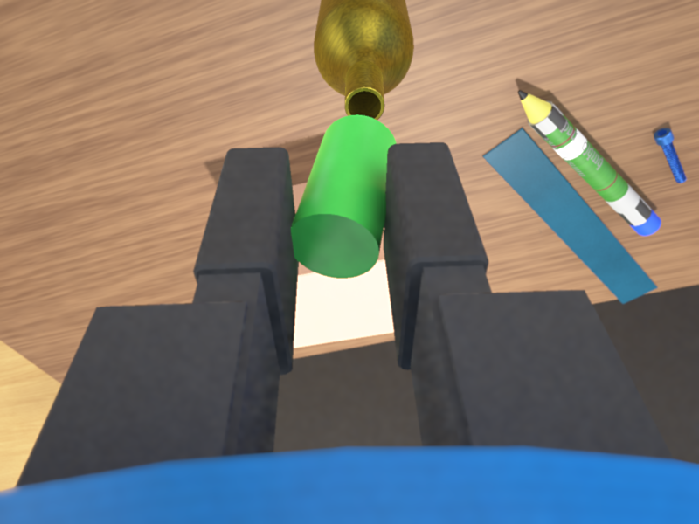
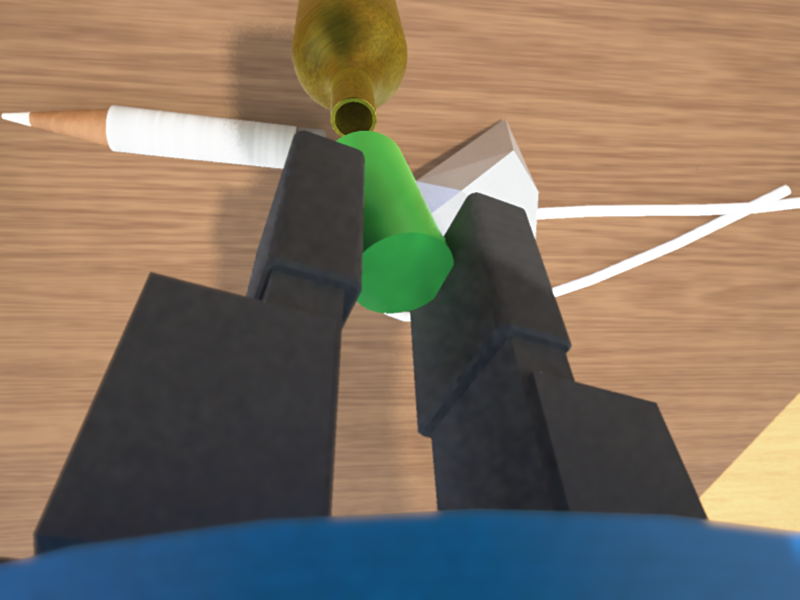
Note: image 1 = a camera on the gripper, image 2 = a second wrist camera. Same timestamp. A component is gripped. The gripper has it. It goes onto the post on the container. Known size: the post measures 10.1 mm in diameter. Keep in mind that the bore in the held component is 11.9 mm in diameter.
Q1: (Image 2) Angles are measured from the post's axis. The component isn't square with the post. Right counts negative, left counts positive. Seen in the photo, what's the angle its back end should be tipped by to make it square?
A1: 9.4°
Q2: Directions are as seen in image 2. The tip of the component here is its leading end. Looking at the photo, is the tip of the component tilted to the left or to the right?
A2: To the left.
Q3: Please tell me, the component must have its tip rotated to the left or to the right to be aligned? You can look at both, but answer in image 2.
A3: To the right.
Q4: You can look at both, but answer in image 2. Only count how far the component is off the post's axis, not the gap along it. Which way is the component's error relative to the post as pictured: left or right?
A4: Right
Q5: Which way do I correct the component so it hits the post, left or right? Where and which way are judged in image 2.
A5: left
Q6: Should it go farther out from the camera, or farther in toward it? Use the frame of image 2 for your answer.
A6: Farther in toward the camera, 1 mm.
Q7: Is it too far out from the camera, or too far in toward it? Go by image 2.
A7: Too far out from the camera, 1 mm.
